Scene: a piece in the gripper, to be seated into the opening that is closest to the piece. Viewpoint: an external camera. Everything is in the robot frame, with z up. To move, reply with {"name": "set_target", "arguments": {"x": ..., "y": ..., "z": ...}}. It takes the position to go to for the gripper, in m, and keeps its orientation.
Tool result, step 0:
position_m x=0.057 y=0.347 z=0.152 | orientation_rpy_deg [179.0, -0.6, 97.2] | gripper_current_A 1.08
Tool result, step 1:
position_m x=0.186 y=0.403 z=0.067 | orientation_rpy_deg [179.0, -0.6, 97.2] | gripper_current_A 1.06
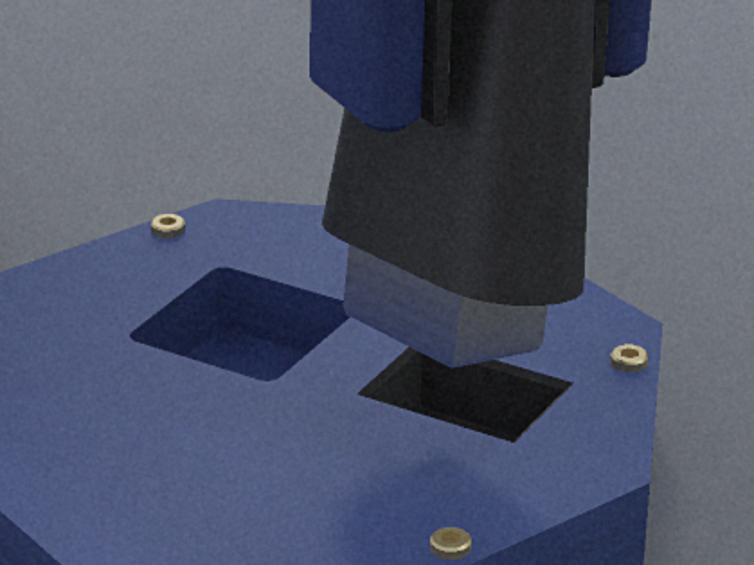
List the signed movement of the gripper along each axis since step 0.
x=0.129 y=0.056 z=-0.085
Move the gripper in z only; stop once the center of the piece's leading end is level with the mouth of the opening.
{"name": "set_target", "arguments": {"x": 0.186, "y": 0.403, "z": 0.051}}
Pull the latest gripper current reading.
1.06 A
